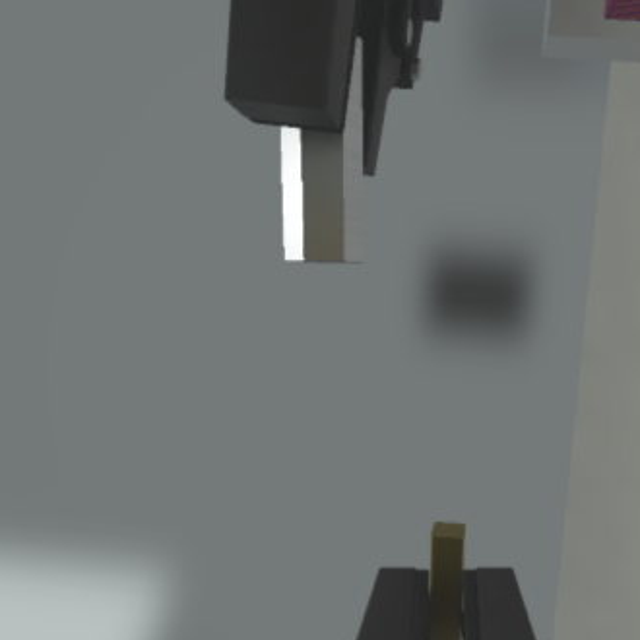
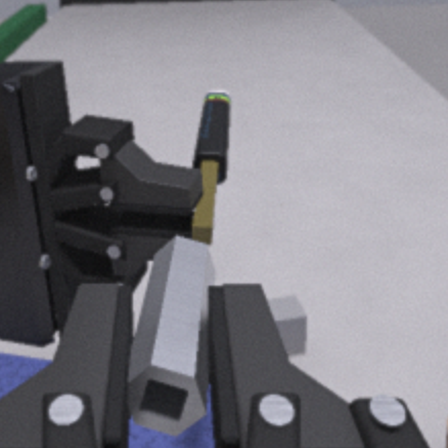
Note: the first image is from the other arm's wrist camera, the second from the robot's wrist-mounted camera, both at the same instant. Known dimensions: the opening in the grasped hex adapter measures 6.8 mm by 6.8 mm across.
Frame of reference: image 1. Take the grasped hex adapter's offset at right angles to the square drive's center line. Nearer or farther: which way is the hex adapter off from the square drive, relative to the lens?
Farther
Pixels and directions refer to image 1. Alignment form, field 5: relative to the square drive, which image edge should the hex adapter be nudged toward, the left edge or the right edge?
Right edge
